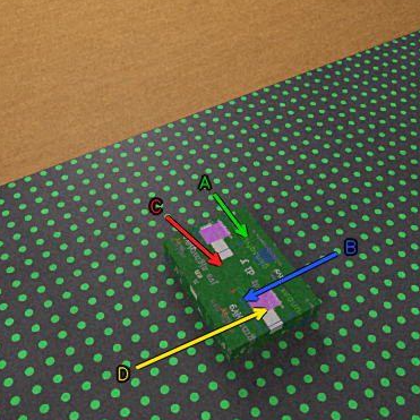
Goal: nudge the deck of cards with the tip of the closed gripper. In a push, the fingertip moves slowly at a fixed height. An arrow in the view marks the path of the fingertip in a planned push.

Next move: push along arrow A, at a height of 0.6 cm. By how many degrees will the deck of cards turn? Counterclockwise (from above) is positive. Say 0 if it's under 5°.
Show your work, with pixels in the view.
The push goes from (215, 195) to (245, 235).
In the view, it goes mostly down.
The center of mass is at (237, 277).
The push's line passes right of the center of mass.
Pushing down, right of the center of mass, turns it clockwise.
Answer: -9
